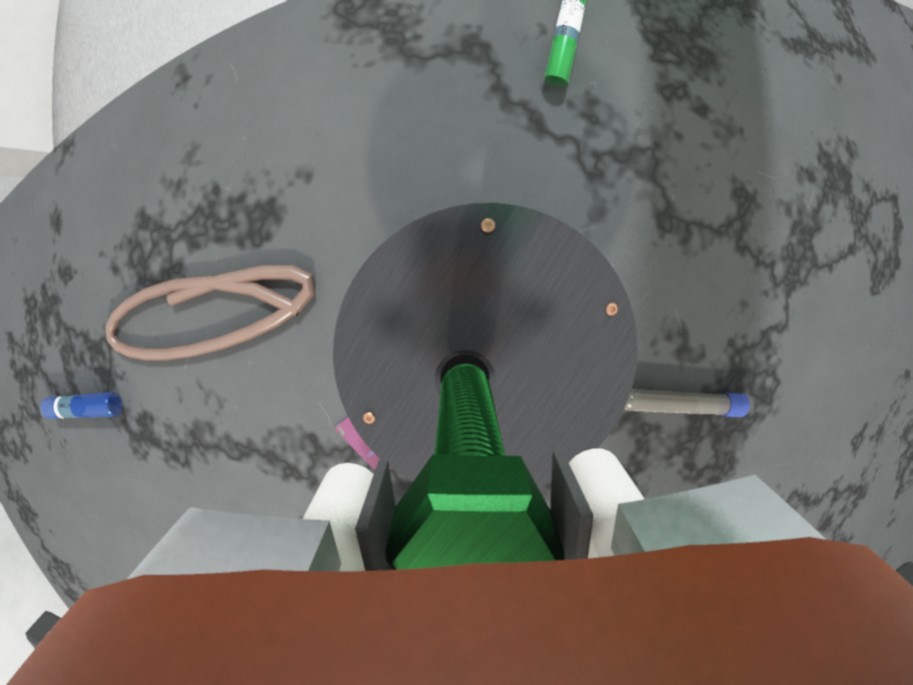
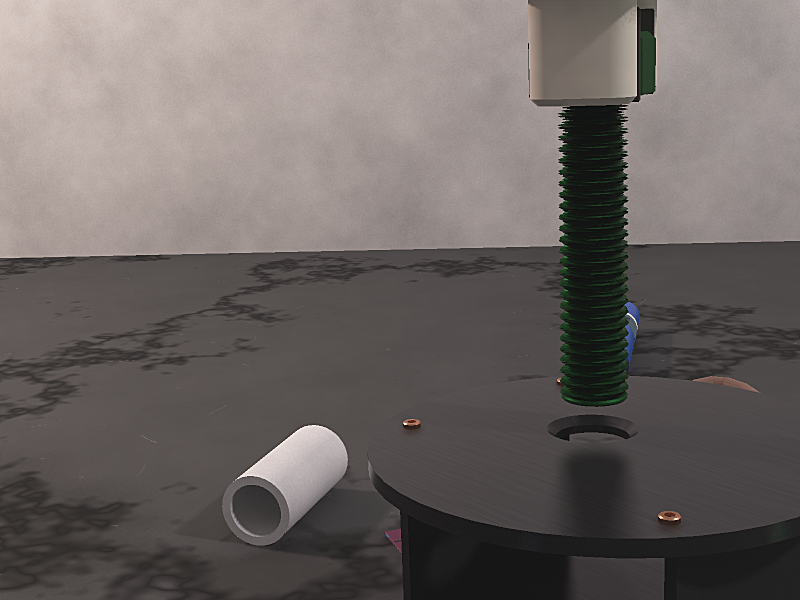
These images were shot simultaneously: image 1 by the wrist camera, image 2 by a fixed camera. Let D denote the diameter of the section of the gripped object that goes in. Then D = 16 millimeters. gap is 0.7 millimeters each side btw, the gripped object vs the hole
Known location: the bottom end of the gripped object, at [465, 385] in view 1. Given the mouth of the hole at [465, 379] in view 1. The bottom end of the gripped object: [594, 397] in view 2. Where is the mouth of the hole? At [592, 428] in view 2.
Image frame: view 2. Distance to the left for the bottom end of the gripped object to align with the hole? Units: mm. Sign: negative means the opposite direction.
0.4
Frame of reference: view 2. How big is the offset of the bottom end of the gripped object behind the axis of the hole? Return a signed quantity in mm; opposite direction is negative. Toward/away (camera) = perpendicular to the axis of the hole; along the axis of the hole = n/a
-0.2
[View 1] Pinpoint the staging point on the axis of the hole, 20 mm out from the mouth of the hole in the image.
[466, 400]
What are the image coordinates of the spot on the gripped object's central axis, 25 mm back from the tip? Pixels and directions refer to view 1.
[467, 416]
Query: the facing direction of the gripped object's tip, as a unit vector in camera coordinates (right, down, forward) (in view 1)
[0.00, -0.22, 0.98]
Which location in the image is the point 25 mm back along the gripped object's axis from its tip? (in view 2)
[593, 292]
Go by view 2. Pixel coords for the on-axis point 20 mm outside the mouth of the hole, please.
[592, 345]
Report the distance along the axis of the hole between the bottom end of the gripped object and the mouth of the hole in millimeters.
7.6 mm
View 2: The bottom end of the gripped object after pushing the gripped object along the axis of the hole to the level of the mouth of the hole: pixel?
[594, 428]
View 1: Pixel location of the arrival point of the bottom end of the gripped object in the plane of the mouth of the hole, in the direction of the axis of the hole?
[465, 378]
